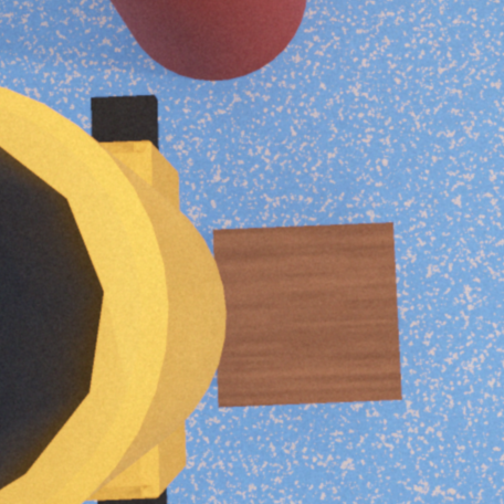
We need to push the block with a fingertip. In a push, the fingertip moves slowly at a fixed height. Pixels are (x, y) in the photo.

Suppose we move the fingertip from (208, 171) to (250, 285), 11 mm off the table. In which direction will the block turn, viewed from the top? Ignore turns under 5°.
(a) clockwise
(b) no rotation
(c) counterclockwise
c
